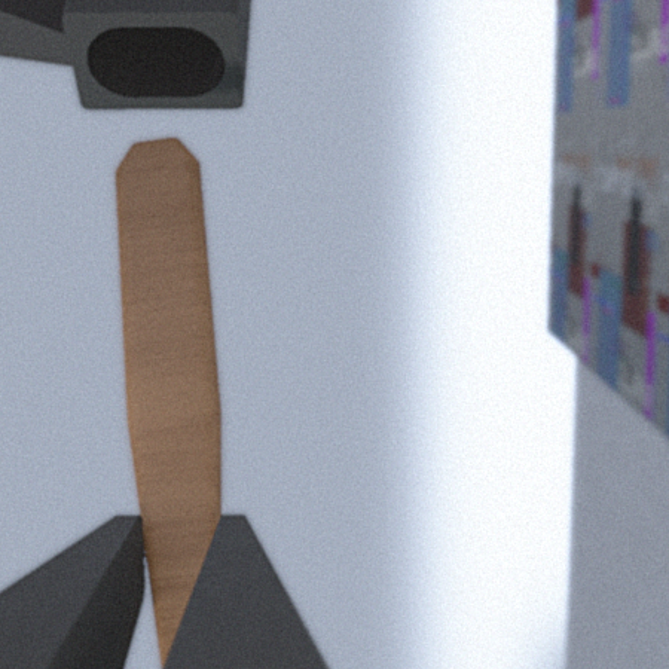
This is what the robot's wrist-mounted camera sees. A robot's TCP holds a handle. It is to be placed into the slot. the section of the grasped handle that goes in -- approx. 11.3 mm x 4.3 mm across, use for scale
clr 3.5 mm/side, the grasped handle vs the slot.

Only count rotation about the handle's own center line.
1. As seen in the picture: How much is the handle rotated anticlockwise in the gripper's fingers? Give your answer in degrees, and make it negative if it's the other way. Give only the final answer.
4
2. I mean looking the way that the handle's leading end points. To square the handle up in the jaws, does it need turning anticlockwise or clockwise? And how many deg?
Clockwise, 4 degrees
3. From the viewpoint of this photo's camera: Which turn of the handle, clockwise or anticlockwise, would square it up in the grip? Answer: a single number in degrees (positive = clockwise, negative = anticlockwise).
4
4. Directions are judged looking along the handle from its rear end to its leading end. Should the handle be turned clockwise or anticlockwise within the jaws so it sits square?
Clockwise
